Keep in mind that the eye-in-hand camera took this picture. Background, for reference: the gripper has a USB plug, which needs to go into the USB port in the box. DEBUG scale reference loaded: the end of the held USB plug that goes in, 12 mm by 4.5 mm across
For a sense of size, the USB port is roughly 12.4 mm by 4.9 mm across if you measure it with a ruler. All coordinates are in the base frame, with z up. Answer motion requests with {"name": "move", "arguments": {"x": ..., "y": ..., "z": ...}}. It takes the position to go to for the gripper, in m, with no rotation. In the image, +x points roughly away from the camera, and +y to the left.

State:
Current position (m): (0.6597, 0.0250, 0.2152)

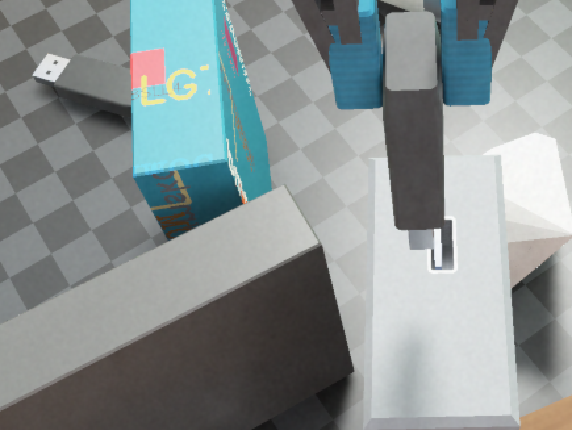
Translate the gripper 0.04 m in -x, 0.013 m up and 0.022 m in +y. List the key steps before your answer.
Now at (0.6597, 0.0250, 0.2152)
Move by (-0.0400, 0.0220, 0.0130)
x: 0.6597 - 0.0400 = 0.6197
y: 0.0250 + 0.0220 = 0.0470
z: 0.2152 + 0.0130 = 0.2282
=> {"name": "move", "arguments": {"x": 0.6197, "y": 0.0470, "z": 0.2282}}
